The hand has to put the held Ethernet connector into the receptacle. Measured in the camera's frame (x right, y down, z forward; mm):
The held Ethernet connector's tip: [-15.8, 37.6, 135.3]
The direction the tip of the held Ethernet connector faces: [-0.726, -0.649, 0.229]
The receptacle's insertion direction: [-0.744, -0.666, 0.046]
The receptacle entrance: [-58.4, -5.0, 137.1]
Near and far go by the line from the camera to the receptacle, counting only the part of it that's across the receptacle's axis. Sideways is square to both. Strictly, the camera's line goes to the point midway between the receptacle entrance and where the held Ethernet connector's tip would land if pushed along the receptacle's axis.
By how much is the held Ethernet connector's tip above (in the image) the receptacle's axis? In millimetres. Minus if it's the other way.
-2.9

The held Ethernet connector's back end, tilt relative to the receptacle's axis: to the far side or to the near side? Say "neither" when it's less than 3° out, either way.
Near side

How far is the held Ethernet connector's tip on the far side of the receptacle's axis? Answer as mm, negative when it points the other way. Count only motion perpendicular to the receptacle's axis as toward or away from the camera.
1.8
